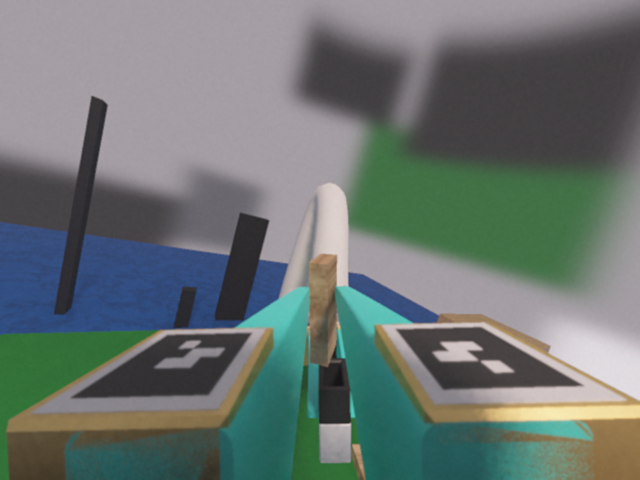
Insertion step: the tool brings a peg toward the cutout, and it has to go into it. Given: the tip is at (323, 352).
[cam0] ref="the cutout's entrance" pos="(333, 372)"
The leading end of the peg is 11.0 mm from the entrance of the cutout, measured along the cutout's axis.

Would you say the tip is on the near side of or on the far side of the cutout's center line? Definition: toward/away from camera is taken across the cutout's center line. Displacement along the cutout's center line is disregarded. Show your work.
Tip at (323, 352), cutout at (333, 372)
Gap along the axis ≈ 11.0 mm
Pushed straight in, it lands at (324, 369)
Its miss has a component of 2.4 px to the far side
Scale that way ≈ 1.13 px/mm
Offset = 2.4 / 1.13 = 2.1 mm
Final answer: far side

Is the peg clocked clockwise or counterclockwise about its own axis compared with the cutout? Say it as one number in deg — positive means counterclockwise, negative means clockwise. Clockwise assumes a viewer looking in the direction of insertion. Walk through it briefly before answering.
Across its tip, its midline runs from (315, 351) to (332, 354)
Matched to the cutout, that would run from (315, 352) to (332, 352)
So it's rolled about 17° clockwise
Final answer: -17

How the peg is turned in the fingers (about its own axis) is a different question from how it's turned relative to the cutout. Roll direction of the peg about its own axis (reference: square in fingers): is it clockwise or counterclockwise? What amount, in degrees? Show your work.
Across its tip, its midline runs from (315, 351) to (332, 354)
Square in the fingers, that would run from (315, 352) to (332, 352)
So it's rolled about 17° clockwise
Final answer: 17° clockwise

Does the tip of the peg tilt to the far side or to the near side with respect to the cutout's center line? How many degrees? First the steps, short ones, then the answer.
If it were straight, the peg would be seen about 58° from end-on
It's seen about 52° from end-on
Its rear end leans 58 - 52 = 6° to the near side, so its tip points to the far side
Final answer: 6° to the far side

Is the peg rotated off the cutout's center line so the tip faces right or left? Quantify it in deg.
1° left

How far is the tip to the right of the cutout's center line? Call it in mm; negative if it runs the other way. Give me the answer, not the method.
-5.4

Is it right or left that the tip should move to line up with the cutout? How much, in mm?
5.4 mm right
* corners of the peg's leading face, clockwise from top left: (320, 340), (336, 343), (327, 366), (310, 362)
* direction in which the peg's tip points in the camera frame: [0.00, 0.98, 0.19]
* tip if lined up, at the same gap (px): (332, 354)
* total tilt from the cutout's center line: 6°
